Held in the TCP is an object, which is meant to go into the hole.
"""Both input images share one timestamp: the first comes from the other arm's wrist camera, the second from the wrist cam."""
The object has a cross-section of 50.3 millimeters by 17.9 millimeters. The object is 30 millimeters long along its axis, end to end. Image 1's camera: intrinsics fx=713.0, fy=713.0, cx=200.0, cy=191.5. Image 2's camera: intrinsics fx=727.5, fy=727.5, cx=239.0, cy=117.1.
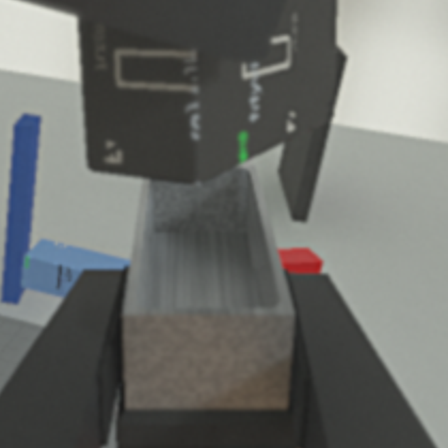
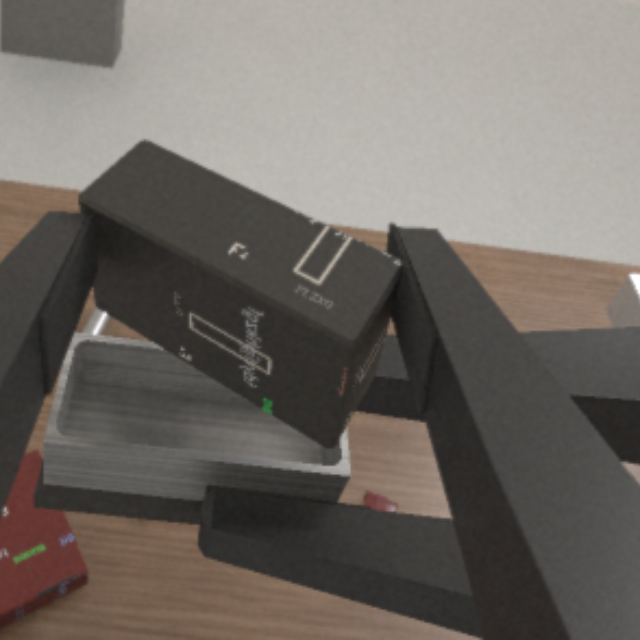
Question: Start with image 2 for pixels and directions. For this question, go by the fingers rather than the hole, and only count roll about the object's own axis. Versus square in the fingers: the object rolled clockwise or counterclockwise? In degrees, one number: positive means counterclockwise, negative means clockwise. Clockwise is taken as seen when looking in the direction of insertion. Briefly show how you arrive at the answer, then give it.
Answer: Across its leading end, its midline runs from (125, 276) to (352, 407)
Square in the fingers, that would run from (96, 331) to (365, 343)
So it's rolled about 31° clockwise
Answer: -31
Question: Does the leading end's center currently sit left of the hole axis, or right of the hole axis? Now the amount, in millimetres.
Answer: Right, 2.1 mm
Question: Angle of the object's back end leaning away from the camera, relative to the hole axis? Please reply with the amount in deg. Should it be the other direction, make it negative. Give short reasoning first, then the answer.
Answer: If it were straight, the object would be seen about 36° from end-on
It's seen about 34° from end-on
Its back end leans 36 - 34 = 2° toward the camera, so its leading end points away from the camera
Answer: -2
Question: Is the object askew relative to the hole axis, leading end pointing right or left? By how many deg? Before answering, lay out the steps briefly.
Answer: Leading end at (230, 337)
20 mm back along its center line: (233, 266)
If it were straight, that would be at (249, 265)
The difference has a component of 14.9 px left
At about 6.09 px/mm, that's 14.9 / 6.09 = 2.4 mm
Its back end leans asin(2.4 / 20) = 7° that way, so its leading end points right
Answer: Right, 7°
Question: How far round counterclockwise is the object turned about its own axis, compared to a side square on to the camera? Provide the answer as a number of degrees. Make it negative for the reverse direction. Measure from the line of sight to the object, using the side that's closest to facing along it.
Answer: -32
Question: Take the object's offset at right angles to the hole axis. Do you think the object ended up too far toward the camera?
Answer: No
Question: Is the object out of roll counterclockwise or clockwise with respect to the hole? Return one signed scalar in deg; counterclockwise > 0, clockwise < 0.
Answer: -31
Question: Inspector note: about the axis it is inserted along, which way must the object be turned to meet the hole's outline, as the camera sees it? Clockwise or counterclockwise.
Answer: counterclockwise
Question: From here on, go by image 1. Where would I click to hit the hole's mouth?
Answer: (203, 223)
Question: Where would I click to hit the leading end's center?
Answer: (228, 142)
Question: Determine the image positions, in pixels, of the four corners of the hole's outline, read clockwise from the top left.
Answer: (150, 167), (249, 167), (282, 308), (134, 308)
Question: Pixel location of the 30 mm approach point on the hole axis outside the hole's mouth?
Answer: (206, 46)
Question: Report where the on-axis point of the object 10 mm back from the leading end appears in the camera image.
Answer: (227, 78)
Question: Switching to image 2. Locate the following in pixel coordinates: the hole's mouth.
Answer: (204, 400)
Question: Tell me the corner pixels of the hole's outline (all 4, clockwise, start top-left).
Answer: (76, 338), (334, 370), (342, 467), (53, 434)
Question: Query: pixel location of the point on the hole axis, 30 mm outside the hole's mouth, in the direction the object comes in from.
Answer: (227, 301)
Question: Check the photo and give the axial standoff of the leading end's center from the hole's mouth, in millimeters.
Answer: 15.6 mm
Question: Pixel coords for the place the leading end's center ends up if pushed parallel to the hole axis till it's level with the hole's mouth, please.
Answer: (218, 385)
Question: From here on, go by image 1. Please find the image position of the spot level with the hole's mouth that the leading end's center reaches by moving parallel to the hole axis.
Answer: (225, 230)
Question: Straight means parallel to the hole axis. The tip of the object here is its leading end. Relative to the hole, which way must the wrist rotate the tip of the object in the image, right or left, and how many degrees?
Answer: Left, 2 degrees
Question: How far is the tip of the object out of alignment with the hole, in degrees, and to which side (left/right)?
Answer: 2 degrees, right
